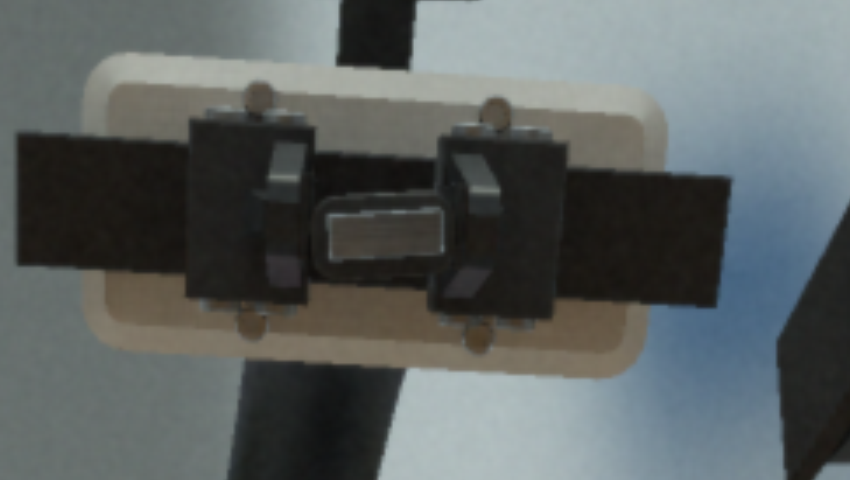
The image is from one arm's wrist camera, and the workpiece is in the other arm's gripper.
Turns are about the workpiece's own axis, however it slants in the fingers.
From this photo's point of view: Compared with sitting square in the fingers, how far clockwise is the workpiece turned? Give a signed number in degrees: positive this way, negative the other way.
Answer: -6.4
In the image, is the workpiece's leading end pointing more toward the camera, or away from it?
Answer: Toward
